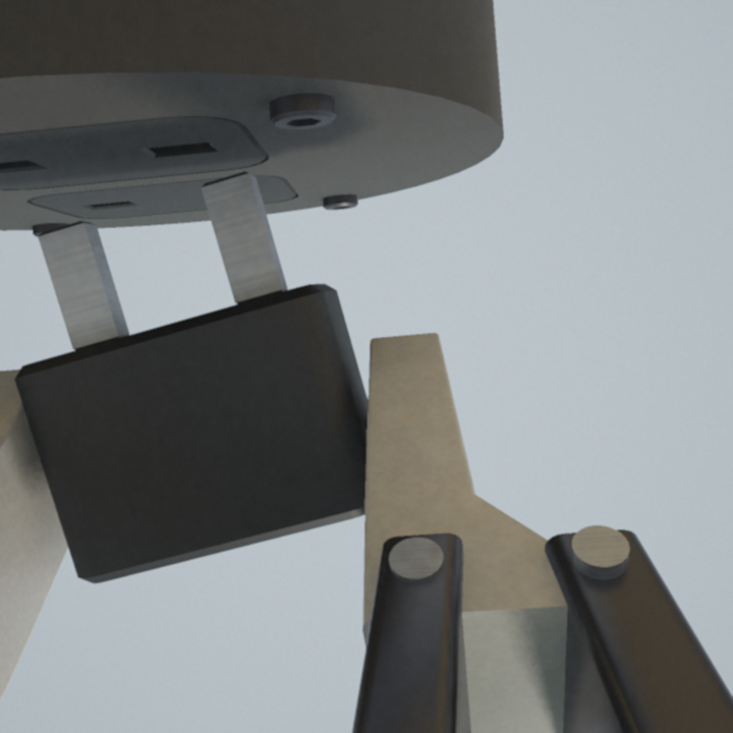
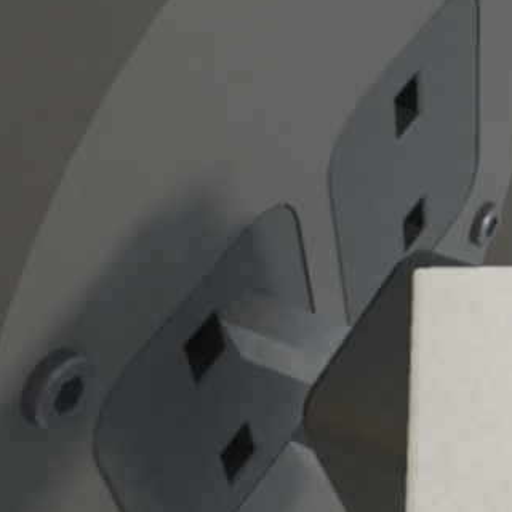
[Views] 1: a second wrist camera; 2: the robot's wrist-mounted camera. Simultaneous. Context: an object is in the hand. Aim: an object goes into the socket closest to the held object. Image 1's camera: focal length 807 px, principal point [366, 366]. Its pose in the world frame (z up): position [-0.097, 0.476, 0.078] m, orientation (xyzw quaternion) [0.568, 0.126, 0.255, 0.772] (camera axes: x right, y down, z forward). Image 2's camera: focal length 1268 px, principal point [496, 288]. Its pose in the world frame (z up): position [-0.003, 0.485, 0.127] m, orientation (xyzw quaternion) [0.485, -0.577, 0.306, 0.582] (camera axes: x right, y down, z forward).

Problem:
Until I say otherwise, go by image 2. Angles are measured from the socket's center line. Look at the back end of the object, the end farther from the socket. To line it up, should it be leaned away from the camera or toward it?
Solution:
Away
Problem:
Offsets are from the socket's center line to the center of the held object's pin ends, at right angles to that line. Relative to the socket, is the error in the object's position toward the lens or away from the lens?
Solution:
Toward the lens
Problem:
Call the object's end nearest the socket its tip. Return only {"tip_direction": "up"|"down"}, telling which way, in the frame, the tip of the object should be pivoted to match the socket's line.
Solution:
{"tip_direction": "up"}
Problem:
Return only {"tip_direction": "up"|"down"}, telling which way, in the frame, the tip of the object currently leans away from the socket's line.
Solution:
{"tip_direction": "down"}
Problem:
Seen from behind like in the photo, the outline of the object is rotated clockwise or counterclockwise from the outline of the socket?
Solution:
counterclockwise
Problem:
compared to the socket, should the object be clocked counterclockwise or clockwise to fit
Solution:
clockwise
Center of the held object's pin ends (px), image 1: [146, 203]
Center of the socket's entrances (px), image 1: [92, 159]
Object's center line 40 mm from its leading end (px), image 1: [235, 500]
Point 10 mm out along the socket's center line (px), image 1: [102, 239]
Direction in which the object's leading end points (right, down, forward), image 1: [-0.27, -0.96, -0.08]
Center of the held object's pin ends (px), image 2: [274, 384]
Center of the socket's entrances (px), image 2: [225, 403]
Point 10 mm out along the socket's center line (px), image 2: [302, 443]
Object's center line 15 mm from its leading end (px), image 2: [394, 431]
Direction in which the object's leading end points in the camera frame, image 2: [-0.87, -0.28, 0.41]
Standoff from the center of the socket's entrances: 5.7 mm
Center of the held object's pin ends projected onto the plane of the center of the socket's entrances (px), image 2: [229, 361]
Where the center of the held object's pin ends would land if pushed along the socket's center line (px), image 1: [141, 157]
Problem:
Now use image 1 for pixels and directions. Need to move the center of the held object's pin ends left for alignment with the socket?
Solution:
Yes
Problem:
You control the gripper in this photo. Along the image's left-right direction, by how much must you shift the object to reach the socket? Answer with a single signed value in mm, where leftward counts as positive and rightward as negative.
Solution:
+5.9 mm
